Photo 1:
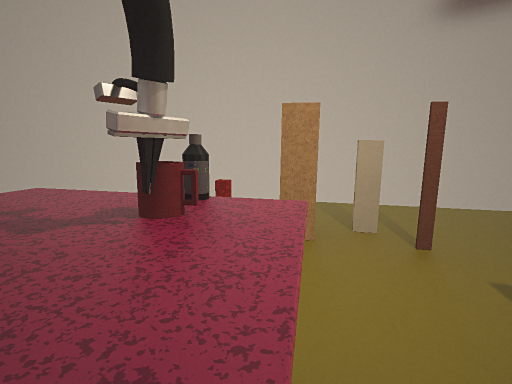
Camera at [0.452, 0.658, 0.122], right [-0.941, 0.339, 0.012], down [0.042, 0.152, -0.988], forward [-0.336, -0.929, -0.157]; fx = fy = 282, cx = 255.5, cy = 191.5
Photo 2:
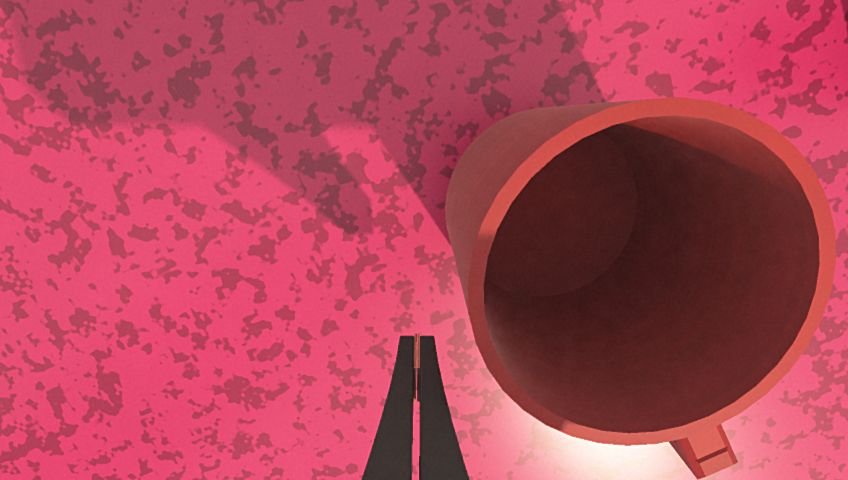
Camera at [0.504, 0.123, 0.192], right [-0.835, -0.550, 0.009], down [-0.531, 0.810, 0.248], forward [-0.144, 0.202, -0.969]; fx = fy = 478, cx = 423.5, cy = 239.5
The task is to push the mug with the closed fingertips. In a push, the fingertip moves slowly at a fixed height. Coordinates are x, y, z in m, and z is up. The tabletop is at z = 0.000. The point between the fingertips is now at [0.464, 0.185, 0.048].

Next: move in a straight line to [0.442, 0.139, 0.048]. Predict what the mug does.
It slides along with almost no turn.

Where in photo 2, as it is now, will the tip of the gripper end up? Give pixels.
[554, 272]

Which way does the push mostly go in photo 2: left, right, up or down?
right

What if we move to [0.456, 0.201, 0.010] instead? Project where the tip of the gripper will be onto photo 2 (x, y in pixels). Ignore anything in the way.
[411, 343]

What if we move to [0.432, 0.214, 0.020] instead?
[442, 408]
